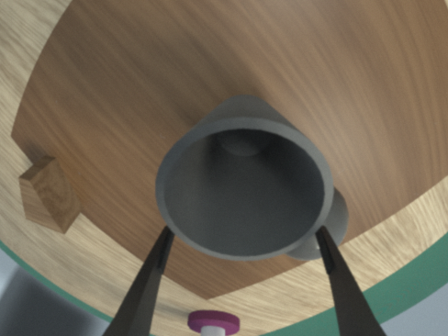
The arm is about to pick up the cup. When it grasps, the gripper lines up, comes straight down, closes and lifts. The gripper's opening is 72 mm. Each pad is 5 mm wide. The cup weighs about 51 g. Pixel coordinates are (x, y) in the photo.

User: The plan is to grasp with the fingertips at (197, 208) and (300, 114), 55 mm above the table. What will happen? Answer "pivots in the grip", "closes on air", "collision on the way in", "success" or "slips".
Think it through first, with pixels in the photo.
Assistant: Way in: clear.
The fingers overlap it by 28 mm from their tips.
Width at the pads: 66 mm
Once gripped, the pads press on it about 10° from head-on.
Weight: about 51 g
Center of mass: (244, 153), 1 mm horizontally from the middle of where it's gripped
The pads can hold that.
Answer: success
